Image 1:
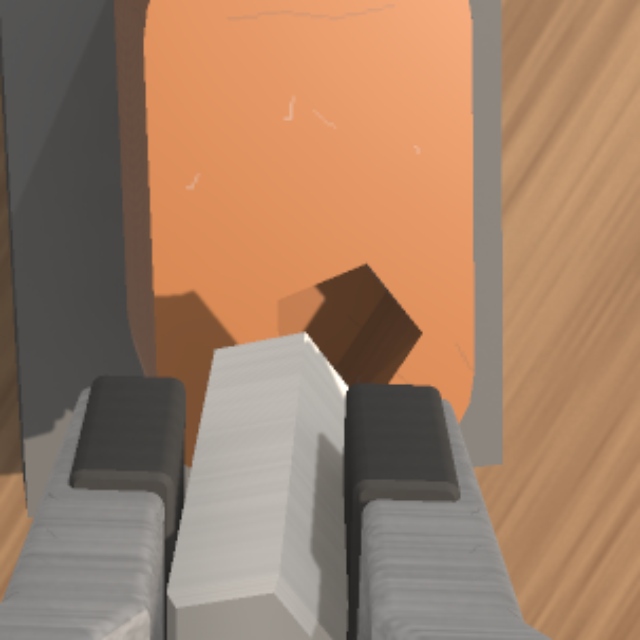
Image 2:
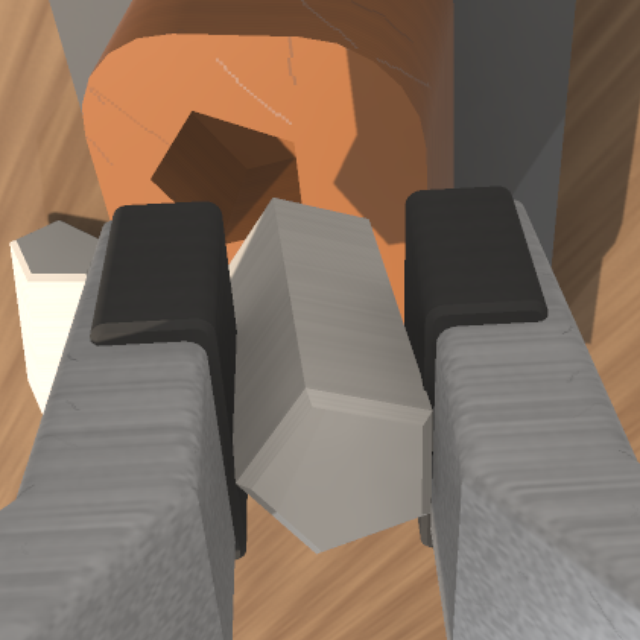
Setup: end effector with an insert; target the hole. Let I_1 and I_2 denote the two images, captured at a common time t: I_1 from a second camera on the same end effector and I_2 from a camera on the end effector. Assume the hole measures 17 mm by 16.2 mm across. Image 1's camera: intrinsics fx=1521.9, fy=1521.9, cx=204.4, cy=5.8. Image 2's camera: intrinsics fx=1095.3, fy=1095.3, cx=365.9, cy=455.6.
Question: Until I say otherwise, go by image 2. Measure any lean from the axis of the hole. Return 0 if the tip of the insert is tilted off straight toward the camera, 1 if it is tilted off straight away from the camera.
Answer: 1
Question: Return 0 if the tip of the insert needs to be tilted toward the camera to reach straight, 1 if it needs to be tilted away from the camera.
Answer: 0
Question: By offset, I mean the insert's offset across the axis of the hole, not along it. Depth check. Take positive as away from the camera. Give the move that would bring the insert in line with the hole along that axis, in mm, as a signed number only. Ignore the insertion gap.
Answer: +3
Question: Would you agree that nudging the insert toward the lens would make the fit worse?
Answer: Yes
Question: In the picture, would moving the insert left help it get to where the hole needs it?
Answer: Yes
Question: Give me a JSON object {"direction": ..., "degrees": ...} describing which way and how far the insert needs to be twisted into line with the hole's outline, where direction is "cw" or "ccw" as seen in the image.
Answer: {"direction": "ccw", "degrees": 2}
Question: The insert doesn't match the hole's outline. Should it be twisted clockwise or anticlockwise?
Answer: anticlockwise
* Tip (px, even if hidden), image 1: [279, 388]
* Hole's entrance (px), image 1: [343, 340]
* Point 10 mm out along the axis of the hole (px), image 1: [368, 375]
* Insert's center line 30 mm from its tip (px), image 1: [250, 610]
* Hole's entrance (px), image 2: [232, 182]
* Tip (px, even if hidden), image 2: [303, 265]
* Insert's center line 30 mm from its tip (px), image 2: [338, 442]
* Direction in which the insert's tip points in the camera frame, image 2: [-0.14, -0.59, 0.80]
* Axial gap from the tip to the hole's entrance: 12 mm
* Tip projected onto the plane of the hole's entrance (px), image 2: [324, 190]
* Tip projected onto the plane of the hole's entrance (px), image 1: [255, 345]
